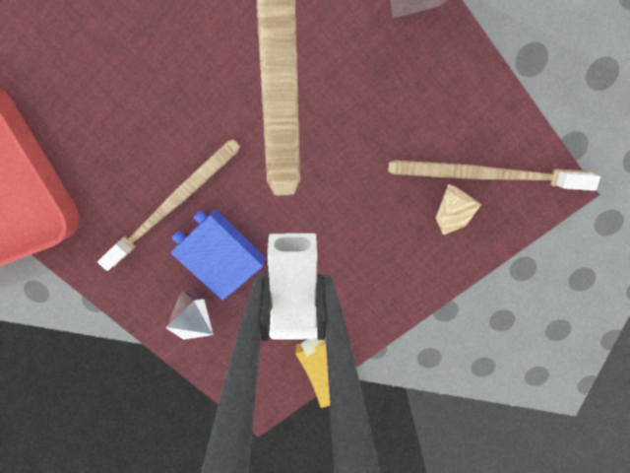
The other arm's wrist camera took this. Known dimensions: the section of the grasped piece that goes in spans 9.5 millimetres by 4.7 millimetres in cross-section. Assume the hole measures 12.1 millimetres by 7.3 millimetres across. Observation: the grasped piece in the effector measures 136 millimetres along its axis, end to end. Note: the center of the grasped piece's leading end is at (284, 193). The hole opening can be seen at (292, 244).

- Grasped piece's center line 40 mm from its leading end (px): (277, 41)
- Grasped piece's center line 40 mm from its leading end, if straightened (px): (278, 46)
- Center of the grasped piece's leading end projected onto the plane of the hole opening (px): (286, 246)
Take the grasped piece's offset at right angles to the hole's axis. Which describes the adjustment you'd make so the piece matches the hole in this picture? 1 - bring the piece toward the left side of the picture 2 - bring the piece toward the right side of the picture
2
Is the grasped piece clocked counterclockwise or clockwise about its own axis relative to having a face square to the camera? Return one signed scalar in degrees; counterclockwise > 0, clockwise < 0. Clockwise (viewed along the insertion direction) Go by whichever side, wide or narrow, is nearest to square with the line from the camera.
2
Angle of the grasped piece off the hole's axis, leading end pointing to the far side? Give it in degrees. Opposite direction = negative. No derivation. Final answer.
-19
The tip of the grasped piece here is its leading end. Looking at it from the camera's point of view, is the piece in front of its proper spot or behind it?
front
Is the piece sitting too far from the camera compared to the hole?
No
